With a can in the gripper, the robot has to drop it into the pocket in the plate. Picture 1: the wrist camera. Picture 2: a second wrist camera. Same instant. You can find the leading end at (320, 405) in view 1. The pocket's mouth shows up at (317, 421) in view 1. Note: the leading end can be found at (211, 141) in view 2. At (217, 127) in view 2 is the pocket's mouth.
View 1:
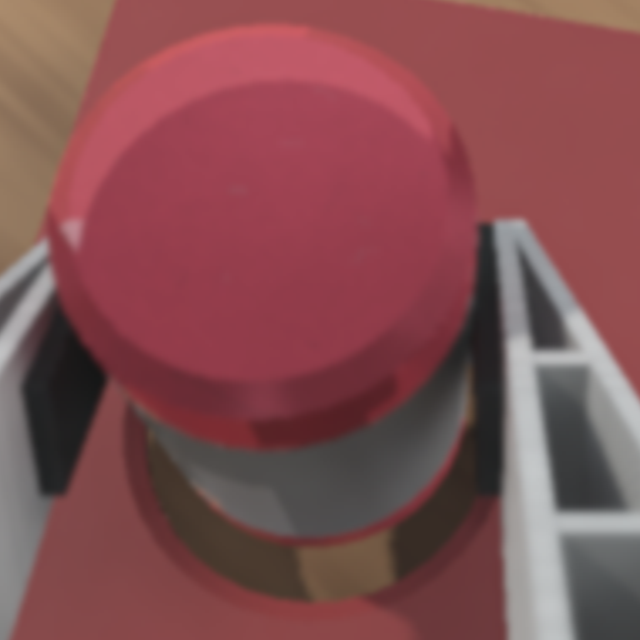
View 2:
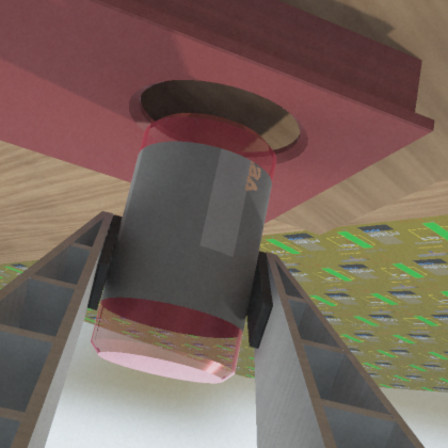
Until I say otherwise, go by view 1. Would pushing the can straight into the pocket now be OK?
Yes. It's lined up and straight, so slide it straight in.

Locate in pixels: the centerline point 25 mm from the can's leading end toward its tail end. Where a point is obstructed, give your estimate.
(296, 324)

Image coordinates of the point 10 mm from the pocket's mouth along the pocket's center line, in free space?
(309, 394)

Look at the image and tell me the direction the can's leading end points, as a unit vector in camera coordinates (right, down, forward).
[0.00, 0.37, 0.93]

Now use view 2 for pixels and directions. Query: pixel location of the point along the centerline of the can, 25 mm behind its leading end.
(187, 246)

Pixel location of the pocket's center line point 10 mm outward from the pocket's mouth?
(208, 168)

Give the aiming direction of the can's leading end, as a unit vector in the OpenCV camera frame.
[0.20, -0.93, 0.32]

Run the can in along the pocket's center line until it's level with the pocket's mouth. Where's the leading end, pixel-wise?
(214, 128)

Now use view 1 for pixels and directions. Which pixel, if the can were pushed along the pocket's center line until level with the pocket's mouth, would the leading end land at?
(322, 413)
